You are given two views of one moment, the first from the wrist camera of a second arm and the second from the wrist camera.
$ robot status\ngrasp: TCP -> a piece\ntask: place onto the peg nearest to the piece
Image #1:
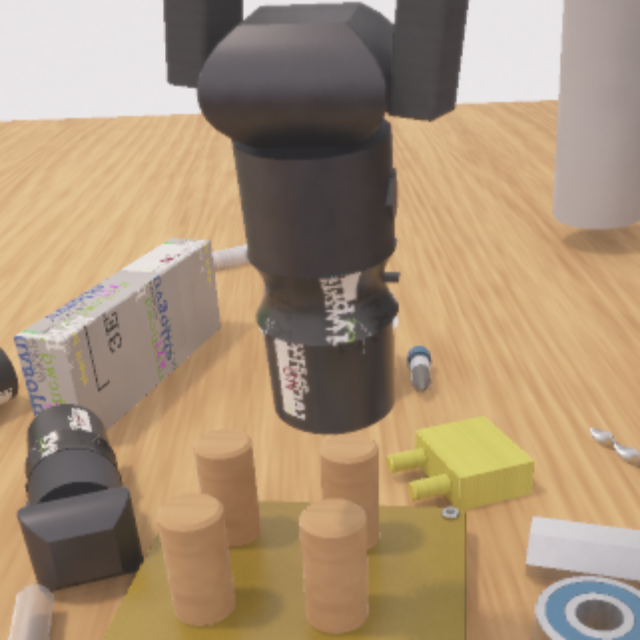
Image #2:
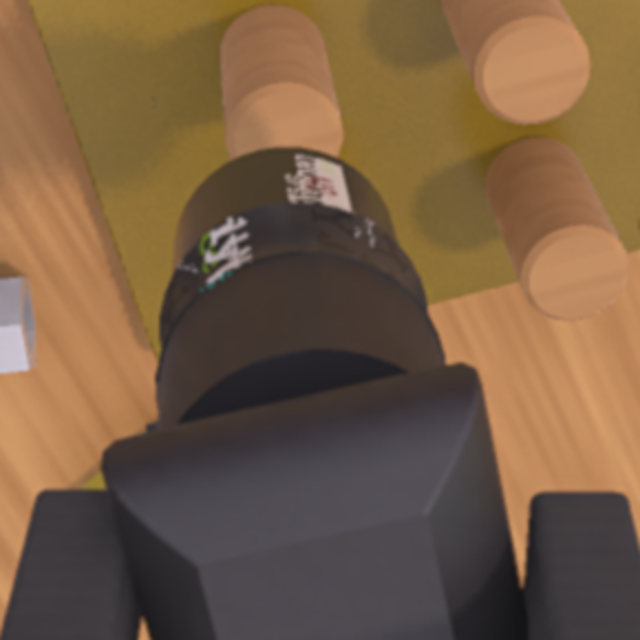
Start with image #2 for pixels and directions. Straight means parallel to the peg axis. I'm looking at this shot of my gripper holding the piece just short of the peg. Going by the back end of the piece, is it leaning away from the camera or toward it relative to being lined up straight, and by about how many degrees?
Toward the camera, 7°
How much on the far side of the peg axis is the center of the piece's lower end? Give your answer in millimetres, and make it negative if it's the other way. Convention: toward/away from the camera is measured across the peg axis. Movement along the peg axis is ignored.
-0.3
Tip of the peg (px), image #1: [332, 514]
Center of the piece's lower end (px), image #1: [334, 399]
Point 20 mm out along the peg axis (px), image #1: [329, 450]
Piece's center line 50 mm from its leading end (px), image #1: [317, 198]
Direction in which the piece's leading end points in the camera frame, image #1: [0.06, 0.76, 0.65]
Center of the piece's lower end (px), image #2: [285, 251]
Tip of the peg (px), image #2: [285, 139]
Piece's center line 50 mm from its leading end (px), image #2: [308, 431]
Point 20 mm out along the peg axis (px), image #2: [293, 199]
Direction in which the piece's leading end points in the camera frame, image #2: [-0.09, -0.30, 0.95]
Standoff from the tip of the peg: 35.0 mm
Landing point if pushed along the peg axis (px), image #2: [271, 139]
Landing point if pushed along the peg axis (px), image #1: [339, 516]
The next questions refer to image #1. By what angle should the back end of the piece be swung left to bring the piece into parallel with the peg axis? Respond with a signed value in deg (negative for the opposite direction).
-2
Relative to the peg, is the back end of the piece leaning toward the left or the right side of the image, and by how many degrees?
Toward the left side, 2 degrees
